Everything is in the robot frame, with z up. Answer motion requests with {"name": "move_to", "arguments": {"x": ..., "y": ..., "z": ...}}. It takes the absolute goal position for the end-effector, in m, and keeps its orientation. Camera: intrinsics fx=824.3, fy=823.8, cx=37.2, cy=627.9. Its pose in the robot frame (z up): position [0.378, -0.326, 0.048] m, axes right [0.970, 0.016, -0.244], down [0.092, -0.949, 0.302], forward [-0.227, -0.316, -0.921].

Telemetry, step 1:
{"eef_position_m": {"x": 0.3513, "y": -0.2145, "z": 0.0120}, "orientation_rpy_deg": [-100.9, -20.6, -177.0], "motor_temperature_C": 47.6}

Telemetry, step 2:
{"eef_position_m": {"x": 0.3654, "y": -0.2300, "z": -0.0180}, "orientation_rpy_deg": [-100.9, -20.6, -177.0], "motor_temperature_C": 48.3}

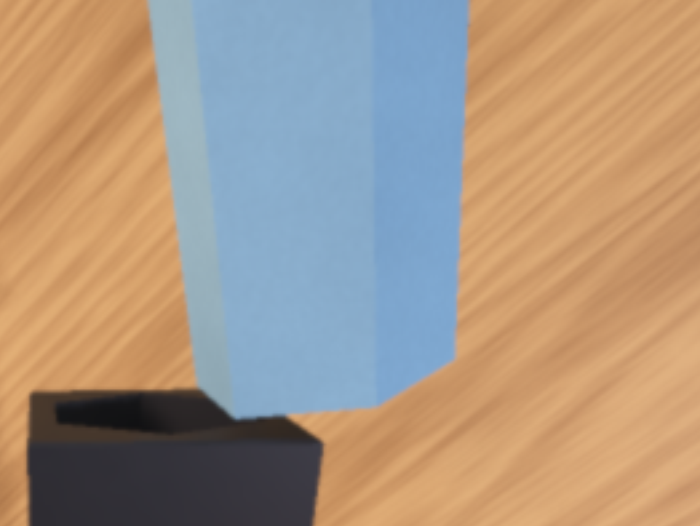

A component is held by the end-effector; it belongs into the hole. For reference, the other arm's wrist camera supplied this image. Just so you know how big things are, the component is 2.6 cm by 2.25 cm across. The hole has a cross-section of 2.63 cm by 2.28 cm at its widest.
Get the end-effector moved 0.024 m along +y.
{"name": "move_to", "arguments": {"x": 0.3654, "y": -0.2060, "z": -0.0180}}
